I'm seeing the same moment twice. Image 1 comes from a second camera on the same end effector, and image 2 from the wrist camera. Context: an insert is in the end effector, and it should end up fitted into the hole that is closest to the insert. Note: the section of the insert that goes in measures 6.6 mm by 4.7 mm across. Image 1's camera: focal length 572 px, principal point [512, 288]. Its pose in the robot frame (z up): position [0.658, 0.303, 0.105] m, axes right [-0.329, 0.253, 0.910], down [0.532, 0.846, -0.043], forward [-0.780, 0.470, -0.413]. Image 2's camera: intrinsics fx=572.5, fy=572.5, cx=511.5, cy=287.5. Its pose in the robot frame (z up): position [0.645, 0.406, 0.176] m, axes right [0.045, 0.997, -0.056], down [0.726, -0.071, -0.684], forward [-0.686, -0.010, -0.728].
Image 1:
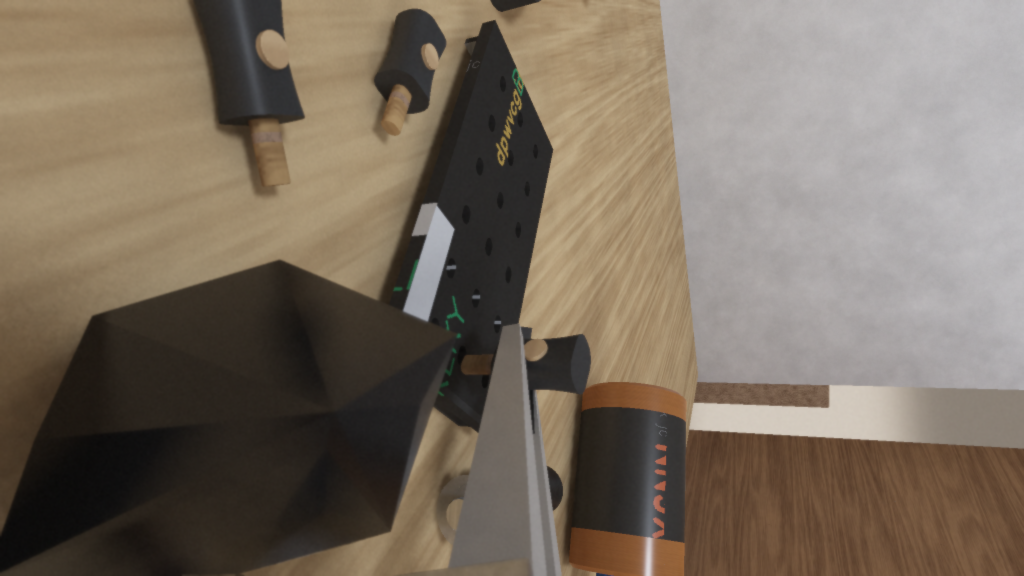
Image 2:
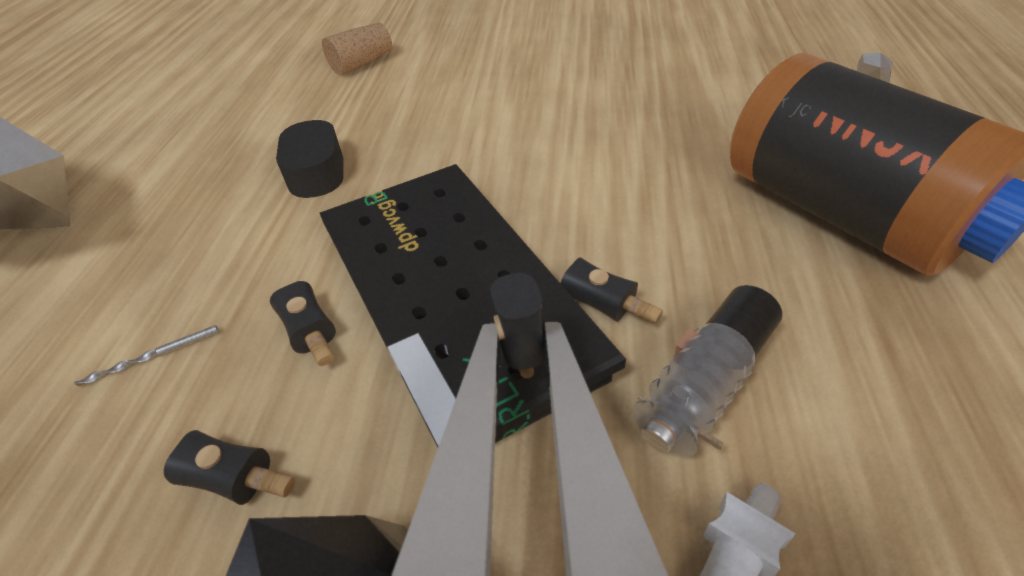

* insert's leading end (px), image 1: [465, 364]
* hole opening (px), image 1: [461, 355]
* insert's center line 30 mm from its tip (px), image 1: [551, 363]
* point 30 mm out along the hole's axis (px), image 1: [549, 356]
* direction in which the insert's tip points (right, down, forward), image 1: [-0.89, 0.07, 0.45]
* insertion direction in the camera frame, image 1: [-0.91, 0.04, 0.41]
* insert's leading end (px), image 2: [526, 370]
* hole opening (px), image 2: [516, 371]
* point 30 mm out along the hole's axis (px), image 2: [511, 314]
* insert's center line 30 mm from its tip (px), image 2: [518, 315]
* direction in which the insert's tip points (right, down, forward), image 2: [0.10, 0.67, 0.74]
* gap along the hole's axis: 0.3 mm
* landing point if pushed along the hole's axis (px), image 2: [526, 371]
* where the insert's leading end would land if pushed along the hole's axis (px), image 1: [464, 364]
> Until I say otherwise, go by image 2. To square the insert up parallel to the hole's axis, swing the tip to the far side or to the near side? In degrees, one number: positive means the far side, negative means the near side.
-1
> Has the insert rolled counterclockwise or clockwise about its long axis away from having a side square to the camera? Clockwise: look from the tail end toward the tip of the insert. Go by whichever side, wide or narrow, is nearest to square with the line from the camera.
counterclockwise
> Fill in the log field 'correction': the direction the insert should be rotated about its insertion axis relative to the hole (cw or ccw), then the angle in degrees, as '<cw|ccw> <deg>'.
ccw 15
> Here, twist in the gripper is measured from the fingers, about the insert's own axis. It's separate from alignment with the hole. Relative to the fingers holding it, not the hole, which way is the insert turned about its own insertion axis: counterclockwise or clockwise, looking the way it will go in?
Counterclockwise
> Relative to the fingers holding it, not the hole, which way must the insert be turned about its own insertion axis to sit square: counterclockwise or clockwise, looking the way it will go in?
Clockwise
